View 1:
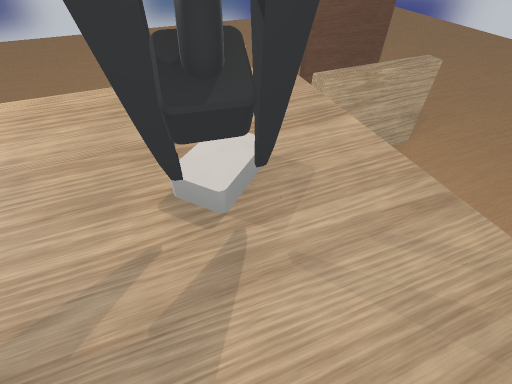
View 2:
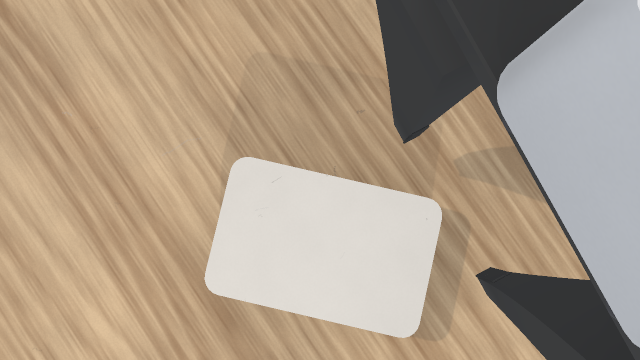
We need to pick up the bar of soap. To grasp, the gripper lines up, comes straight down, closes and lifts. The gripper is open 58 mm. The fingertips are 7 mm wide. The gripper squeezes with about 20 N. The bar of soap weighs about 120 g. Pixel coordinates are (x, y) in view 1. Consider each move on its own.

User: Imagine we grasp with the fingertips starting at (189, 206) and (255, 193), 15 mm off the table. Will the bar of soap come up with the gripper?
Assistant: No

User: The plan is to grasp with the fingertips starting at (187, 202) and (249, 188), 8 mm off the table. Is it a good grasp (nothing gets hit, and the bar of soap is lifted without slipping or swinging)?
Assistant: No
